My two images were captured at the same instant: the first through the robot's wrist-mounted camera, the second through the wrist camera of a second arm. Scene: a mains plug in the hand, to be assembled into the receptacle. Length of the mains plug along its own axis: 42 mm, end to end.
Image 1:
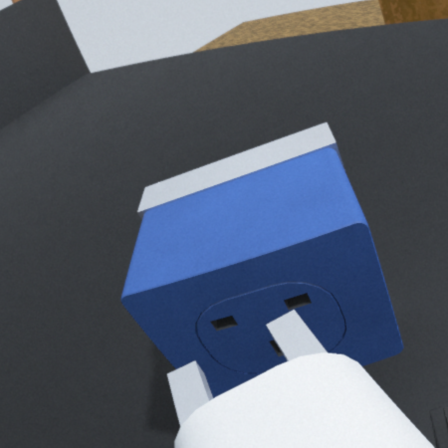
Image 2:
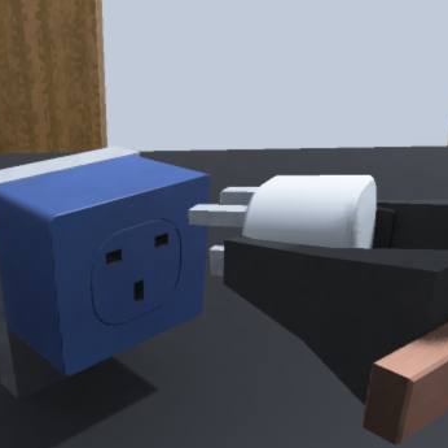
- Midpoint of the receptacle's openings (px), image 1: [272, 332]
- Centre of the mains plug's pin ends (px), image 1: [252, 377]
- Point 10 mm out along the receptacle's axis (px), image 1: [275, 359]
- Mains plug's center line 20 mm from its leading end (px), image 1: [286, 443]
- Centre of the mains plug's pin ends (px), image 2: [209, 236]
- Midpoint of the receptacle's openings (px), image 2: [138, 273]
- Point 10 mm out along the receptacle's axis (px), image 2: [157, 282]
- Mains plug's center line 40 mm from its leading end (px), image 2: [354, 245]
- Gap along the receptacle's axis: 31.5 mm
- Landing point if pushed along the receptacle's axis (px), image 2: [141, 210]
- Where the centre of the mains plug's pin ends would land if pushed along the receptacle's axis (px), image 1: [247, 279]
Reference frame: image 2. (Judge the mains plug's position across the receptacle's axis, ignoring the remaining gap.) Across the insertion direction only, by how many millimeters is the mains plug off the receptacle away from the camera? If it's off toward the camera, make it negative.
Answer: -11.0 mm
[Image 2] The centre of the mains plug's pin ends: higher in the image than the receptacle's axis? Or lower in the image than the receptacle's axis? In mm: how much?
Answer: Higher, 20.1 mm
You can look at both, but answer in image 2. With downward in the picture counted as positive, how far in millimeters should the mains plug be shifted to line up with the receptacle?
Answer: +20.1 mm
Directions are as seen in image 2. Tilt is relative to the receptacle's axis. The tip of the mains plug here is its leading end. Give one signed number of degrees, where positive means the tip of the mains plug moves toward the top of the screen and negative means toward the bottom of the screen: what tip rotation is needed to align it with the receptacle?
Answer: 16
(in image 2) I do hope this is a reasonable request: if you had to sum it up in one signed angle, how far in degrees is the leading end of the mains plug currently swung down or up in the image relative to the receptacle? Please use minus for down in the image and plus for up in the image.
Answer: -16°
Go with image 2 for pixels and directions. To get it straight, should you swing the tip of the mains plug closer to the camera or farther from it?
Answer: farther
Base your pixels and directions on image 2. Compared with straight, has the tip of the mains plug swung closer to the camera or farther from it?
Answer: closer
